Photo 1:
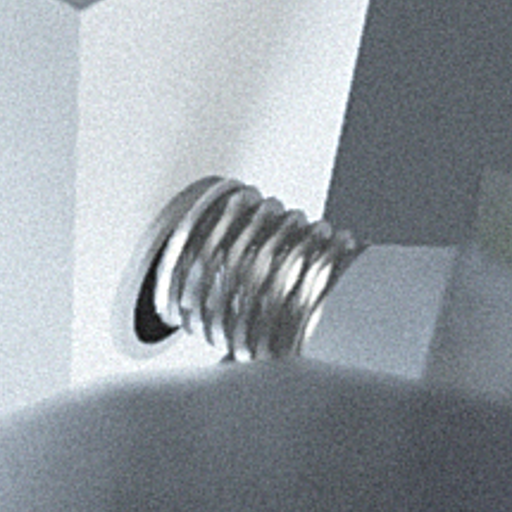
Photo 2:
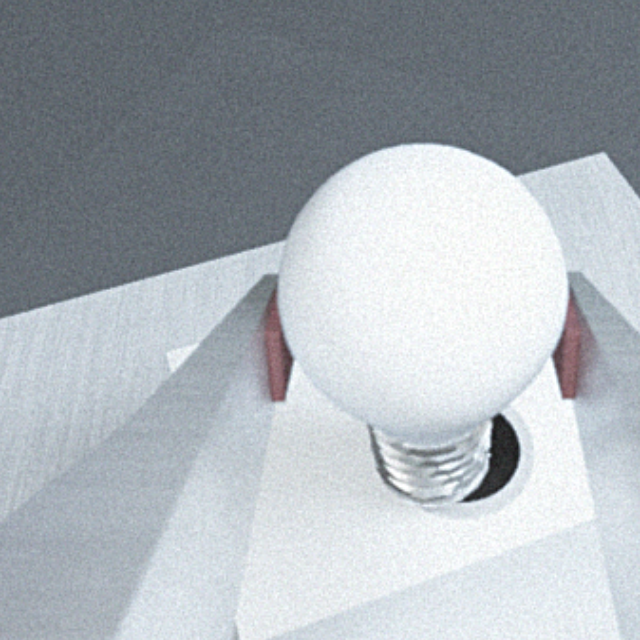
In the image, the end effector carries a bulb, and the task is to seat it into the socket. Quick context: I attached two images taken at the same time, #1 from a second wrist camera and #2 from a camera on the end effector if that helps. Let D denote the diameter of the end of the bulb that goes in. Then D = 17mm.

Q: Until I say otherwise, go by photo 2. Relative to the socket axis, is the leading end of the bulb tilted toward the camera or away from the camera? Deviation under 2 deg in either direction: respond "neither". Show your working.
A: If it were straight, the bulb would be seen about 30° from end-on
It's seen about 30° from end-on
Its rear end leans 30 - 30 = 0°
So: neither

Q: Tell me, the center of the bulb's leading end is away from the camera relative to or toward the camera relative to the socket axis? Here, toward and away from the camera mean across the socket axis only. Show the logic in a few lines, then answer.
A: Photo 2: leading end at [431, 456], socket at [460, 448]
Photo 1: leading end at [200, 249], socket at [185, 272]
Let g be the gap along the axis, d the offset away from photo 2's camera, and s the offset to the right in photo 2
s ≈ -4.3 mm
In photo 2 it looks -1.4 mm out along the axis: 0.51 g + 0.86 d + 0.03 s = -1.4
In photo 1 it looks 0.1 mm out along the axis: 0.92 g + 0.36 d + 0.16 s = 0.1
Solving: g = 1.9 mm, d = -2.6 mm
So: toward

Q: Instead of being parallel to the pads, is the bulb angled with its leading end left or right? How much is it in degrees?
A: right, 2 deg

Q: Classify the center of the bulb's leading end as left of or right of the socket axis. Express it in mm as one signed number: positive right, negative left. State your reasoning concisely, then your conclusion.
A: Leading end at [431, 456], socket at [460, 448]
Gap along the axis ≈ 1.9 mm
Pushed straight in, it lands at [431, 463]
Its miss has a component of 29.4 px left
Scale that way ≈ 6.84 px/mm
Offset = 29.4 / 6.84 = 4.3 mm
So: -4.3

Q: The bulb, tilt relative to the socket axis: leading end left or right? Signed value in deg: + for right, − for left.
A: 2

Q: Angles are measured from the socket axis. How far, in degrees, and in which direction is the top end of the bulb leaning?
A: 2° to the left
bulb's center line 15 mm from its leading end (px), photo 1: [325, 313]
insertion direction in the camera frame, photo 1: [-0.86, -0.47, 0.22]
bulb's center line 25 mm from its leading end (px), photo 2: [425, 352]
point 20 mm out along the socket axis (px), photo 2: [465, 369]
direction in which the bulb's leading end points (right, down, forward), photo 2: [0.04, 0.63, 0.77]
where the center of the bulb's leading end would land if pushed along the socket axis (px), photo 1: [185, 240]

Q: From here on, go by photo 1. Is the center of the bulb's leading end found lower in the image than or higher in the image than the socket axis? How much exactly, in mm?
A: higher, 2.9 mm

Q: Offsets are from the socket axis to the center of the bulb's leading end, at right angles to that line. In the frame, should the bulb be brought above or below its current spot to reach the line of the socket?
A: Below
